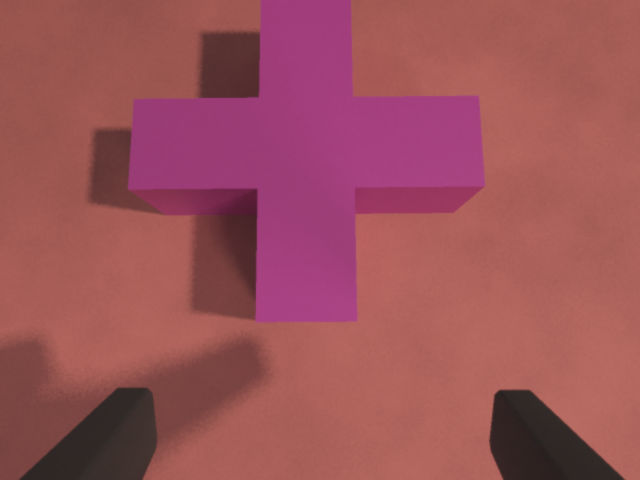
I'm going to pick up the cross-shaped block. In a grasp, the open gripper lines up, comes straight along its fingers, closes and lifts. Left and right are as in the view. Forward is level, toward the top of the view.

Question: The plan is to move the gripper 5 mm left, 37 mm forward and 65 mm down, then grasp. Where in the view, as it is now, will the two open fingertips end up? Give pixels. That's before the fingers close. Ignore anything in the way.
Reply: (212, 263) and (401, 264)

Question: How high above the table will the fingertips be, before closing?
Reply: 7 mm

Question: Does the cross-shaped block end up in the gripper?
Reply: Yes.

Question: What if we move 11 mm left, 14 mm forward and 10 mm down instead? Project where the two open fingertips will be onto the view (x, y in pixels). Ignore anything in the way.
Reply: (125, 342) and (422, 343)

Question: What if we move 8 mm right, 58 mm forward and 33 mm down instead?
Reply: (238, 177) and (467, 177)
